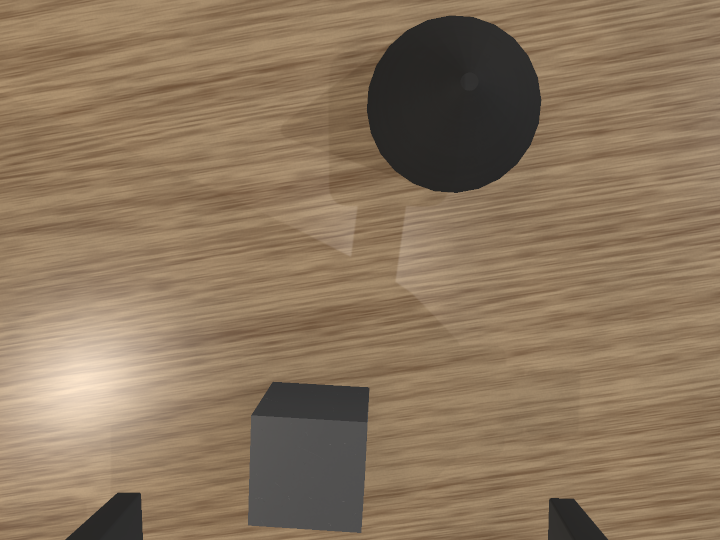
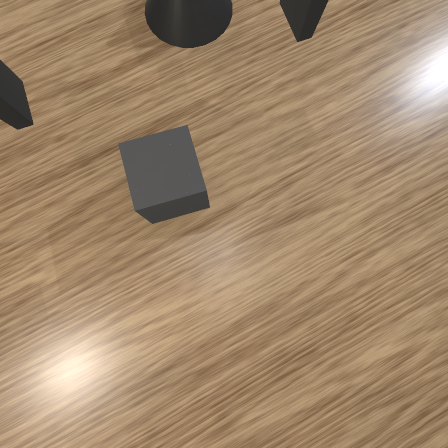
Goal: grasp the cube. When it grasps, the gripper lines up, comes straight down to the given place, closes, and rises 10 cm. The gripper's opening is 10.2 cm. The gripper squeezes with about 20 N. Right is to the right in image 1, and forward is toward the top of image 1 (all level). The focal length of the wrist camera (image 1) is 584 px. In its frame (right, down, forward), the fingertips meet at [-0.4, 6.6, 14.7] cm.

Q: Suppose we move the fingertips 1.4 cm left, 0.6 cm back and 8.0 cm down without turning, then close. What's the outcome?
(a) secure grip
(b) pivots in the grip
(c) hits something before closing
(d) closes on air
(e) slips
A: a
